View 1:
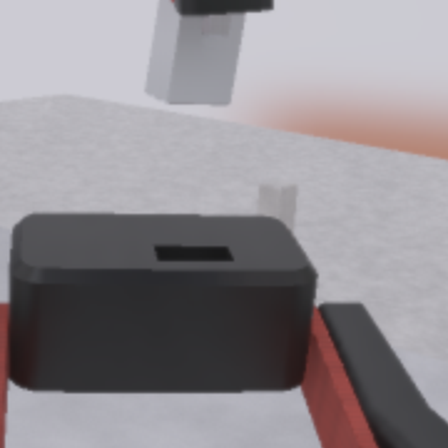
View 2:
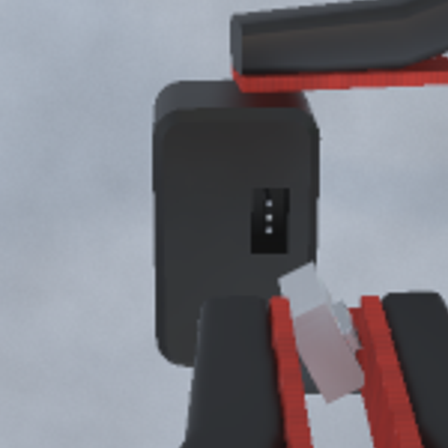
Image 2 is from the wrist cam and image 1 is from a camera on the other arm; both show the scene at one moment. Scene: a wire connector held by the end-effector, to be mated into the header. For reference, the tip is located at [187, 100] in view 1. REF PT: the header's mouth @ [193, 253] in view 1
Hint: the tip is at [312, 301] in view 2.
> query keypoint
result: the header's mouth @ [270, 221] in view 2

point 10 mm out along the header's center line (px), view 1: [199, 175]
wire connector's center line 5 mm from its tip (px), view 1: [194, 57]
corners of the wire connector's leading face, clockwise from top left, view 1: [143, 94], [206, 96], [230, 106], [166, 104]
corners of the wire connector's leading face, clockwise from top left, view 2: [278, 278], [312, 261], [345, 324], [312, 340]
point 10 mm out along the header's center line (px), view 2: [276, 250]
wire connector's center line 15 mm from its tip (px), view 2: [324, 345]
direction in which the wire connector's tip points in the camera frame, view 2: [0.02, -0.16, 0.99]
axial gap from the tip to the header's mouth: 20.1 mm
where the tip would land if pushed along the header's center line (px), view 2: [296, 238]
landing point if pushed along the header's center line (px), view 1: [176, 264]
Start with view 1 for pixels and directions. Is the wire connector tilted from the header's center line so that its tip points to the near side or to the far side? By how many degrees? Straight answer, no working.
near side, 3 deg
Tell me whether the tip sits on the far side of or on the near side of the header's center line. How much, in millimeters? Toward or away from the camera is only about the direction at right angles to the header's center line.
near side, 3.9 mm
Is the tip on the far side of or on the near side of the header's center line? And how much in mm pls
near side, 3.9 mm
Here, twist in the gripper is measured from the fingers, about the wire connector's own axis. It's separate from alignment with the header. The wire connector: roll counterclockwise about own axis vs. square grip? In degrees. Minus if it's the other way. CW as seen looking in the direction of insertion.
27
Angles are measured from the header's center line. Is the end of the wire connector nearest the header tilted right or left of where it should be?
left
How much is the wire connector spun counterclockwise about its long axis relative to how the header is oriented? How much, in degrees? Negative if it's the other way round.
28
